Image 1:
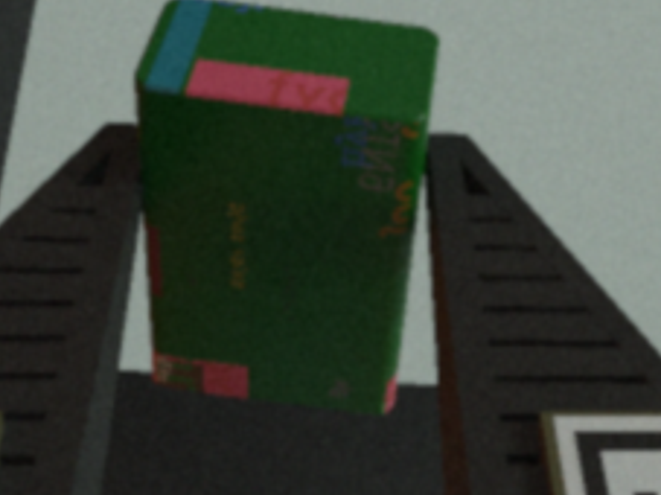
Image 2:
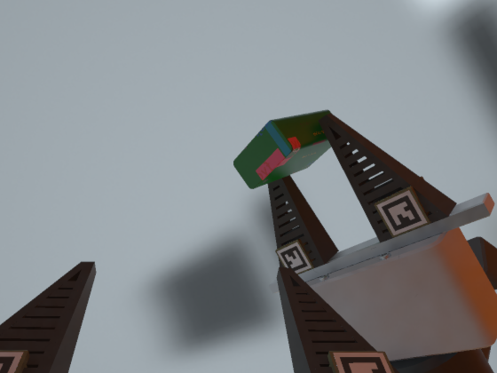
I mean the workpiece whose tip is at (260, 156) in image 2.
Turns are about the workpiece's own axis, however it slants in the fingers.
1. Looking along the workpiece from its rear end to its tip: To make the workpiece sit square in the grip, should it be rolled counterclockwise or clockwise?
counterclockwise
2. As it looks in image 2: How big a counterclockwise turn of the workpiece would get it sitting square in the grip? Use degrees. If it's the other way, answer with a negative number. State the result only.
-9
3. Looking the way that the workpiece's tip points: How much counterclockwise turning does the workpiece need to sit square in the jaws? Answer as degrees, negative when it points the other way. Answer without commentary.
9
